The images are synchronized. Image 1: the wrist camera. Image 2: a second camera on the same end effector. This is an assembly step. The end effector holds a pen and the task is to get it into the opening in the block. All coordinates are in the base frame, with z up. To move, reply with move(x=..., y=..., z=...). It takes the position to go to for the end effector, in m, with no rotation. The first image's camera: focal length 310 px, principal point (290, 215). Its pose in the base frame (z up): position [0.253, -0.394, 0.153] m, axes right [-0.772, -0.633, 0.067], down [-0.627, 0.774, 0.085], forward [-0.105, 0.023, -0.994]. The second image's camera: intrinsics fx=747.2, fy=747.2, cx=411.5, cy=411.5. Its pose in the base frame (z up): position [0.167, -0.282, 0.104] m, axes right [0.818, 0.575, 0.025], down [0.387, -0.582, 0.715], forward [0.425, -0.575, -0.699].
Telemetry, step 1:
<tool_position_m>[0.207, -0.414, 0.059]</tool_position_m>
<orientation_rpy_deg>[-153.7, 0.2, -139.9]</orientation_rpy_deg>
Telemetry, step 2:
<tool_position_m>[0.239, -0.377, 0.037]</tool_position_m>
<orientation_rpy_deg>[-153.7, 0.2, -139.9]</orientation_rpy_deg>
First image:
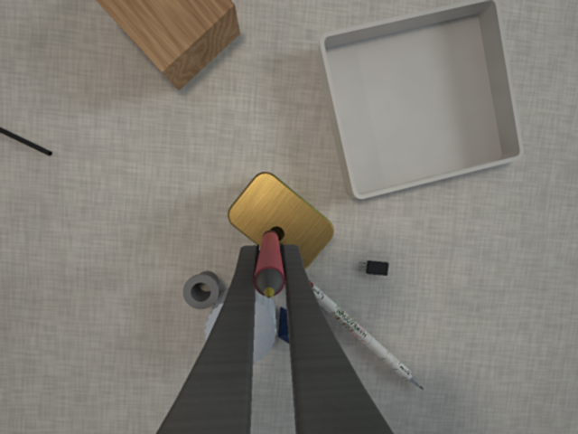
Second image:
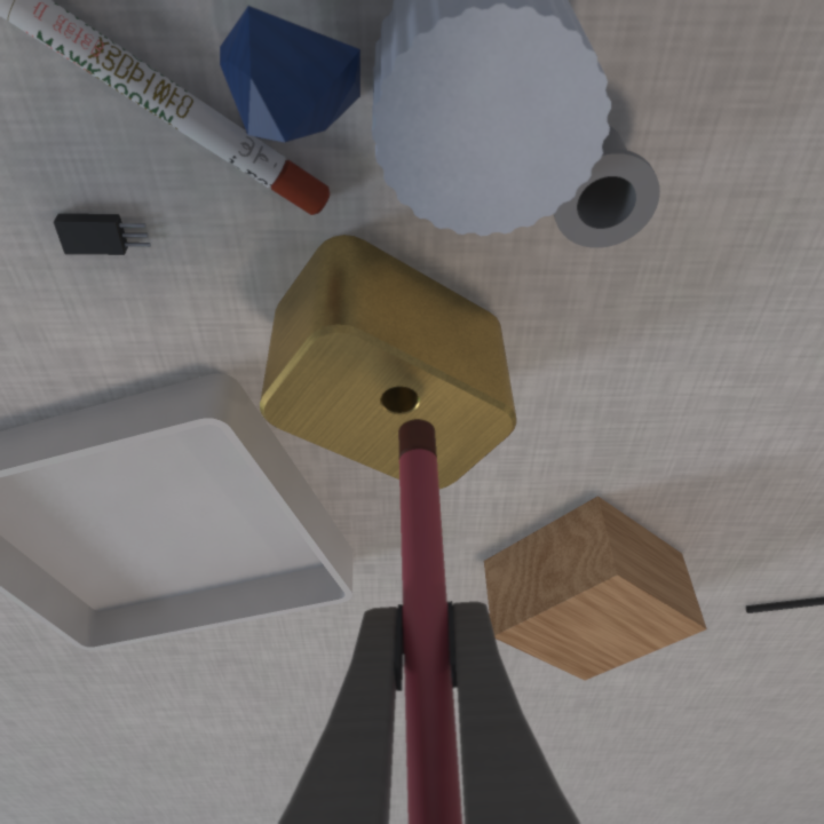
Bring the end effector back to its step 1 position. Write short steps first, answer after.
Now at [0.239, -0.377, 0.037]
Move by [-0.032, -0.037, 0.022]
x: 0.239 - 0.032 = 0.207
y: -0.377 - 0.037 = -0.414
z: 0.037 + 0.022 = 0.059
Answer: move(x=0.207, y=-0.414, z=0.059)
